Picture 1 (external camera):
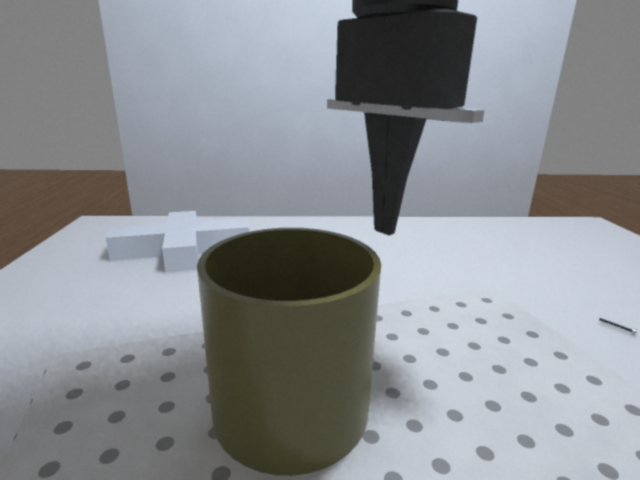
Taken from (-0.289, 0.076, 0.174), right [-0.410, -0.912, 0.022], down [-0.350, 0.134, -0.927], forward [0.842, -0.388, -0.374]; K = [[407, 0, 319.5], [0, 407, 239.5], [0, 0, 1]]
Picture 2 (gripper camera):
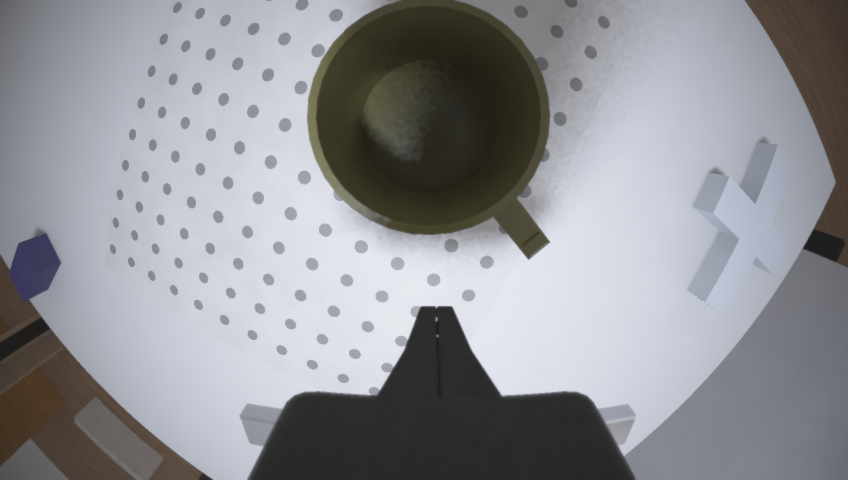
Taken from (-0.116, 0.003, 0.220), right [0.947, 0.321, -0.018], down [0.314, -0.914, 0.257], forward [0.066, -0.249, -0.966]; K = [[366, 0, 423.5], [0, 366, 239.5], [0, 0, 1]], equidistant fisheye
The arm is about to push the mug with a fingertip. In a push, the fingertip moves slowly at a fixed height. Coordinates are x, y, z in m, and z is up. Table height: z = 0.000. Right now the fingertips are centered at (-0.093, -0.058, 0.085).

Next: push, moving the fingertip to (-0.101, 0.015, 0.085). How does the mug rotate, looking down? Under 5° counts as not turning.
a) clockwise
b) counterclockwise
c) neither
b

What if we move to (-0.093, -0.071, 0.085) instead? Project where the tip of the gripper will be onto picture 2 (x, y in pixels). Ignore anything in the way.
(426, 335)

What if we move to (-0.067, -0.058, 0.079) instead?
(492, 321)

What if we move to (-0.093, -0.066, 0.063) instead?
(430, 304)

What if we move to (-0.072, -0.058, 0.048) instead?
(474, 290)
